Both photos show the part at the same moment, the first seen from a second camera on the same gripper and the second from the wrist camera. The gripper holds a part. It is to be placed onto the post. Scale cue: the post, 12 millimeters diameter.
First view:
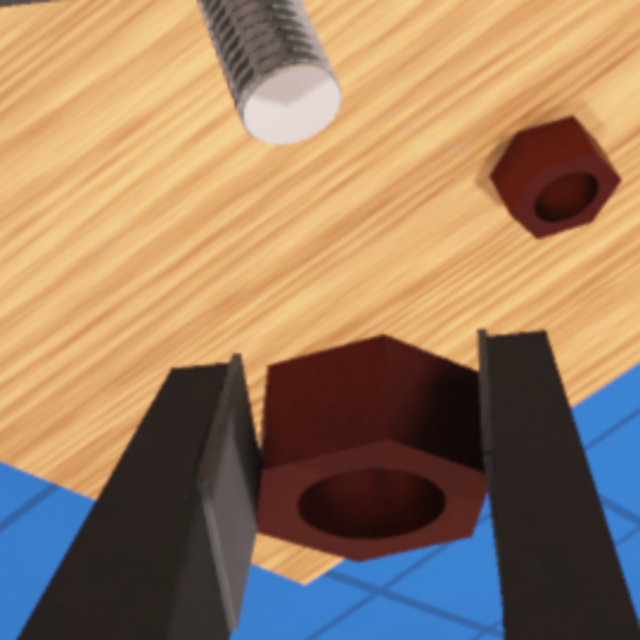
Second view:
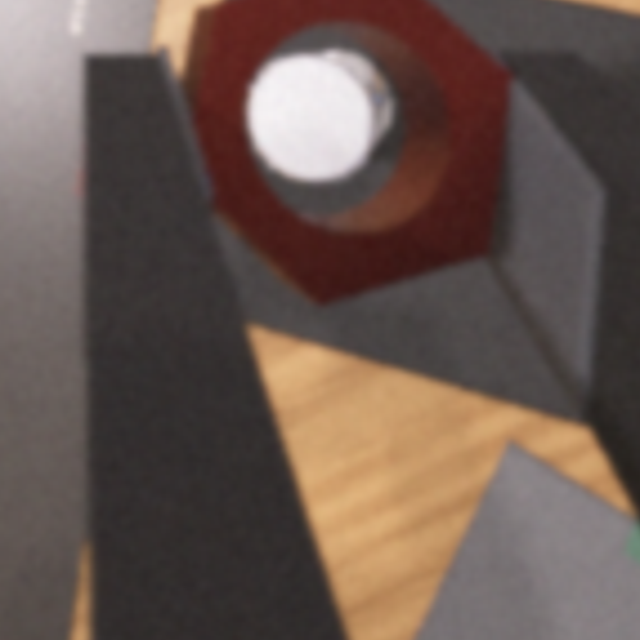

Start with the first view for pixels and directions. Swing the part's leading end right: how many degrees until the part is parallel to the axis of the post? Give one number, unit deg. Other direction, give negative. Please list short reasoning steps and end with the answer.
Leading end at [370, 400]
10 mm back along its center line: [371, 503]
If it were straight, that would be at [405, 494]
The difference has a component of 35.0 px left
At about 11.81 px/mm, that's 35.0 / 11.81 = 3.0 mm
Its tail end leans asin(3.0 / 10) = 17° that way, so its leading end points right
=> -17

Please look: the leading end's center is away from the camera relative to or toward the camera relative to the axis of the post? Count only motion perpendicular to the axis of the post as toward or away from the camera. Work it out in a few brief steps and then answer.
Leading end at [370, 400], post at [292, 107]
Gap along the axis ≈ 37.1 mm
Pushed straight on, it lands at [265, 126]
Its miss has a component of 7.9 px away from the camera
Scale that way ≈ 6.39 px/mm
Offset = 7.9 / 6.39 = 1.2 mm
=> away

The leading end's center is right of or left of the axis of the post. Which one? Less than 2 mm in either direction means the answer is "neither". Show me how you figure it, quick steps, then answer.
Leading end at [370, 400], post at [292, 107]
Gap along the axis ≈ 37.1 mm
Pushed straight on, it lands at [265, 126]
Its miss has a component of 31.7 px left
Scale that way ≈ 9.18 px/mm
Offset = 31.7 / 9.18 = 3.5 mm
=> left
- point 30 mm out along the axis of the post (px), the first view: [378, 317]
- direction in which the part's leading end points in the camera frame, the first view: [-0.05, -0.71, 0.70]
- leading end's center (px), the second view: [312, 119]
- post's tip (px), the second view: [310, 117]
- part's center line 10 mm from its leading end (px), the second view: [348, 125]
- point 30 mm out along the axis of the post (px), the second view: [276, 135]
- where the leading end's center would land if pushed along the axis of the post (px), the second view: [345, 101]

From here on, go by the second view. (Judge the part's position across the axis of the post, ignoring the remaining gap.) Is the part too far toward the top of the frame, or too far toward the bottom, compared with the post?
Too far toward the top

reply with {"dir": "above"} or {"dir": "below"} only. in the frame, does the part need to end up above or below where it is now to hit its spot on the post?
{"dir": "below"}
